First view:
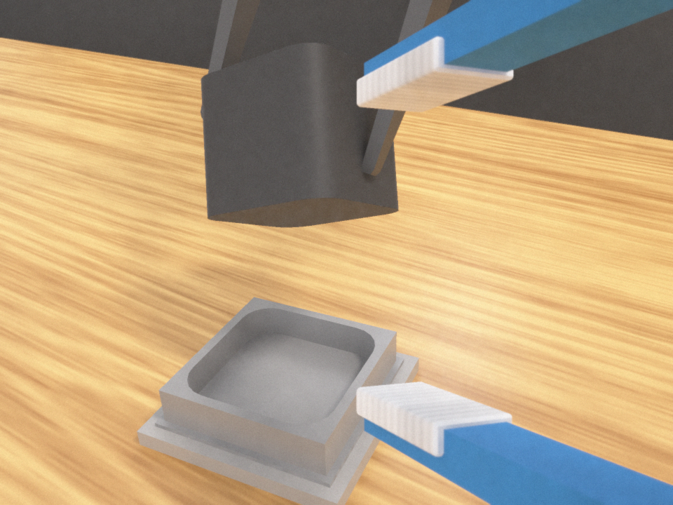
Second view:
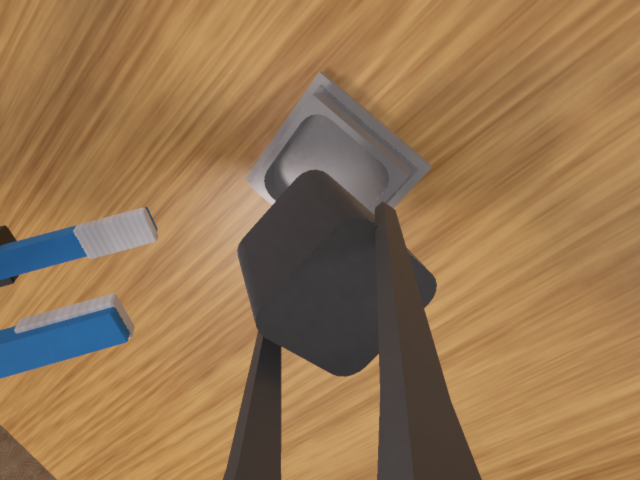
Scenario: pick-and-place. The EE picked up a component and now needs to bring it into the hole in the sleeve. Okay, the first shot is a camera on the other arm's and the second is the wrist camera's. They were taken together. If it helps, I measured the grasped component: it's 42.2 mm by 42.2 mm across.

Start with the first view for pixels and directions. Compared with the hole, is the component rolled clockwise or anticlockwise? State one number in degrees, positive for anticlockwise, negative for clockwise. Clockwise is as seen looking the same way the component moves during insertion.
-7.3

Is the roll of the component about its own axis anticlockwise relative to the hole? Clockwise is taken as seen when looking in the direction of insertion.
no

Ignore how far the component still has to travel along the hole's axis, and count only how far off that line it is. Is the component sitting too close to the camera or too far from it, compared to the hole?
Too far

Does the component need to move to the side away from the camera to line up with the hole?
No

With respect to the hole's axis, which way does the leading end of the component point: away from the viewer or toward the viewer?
toward

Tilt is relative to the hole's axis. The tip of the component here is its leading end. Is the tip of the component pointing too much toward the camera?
Yes
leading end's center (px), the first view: (305, 214)
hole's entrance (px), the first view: (283, 359)
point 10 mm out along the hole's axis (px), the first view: (281, 331)
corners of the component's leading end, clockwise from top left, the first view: (195, 218), (324, 195), (408, 211), (291, 228)
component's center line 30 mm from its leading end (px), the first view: (298, 108)
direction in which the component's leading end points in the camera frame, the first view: [0.06, 0.99, -0.08]
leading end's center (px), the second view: (313, 242)
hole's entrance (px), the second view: (323, 181)
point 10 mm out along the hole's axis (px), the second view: (316, 187)
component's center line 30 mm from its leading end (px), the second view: (341, 288)
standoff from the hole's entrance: 41.5 mm
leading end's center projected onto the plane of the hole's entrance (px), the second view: (343, 205)
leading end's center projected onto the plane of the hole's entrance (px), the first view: (312, 336)

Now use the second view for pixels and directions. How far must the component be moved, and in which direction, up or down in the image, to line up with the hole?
10.1 mm up

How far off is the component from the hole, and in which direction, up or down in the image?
10.1 mm down
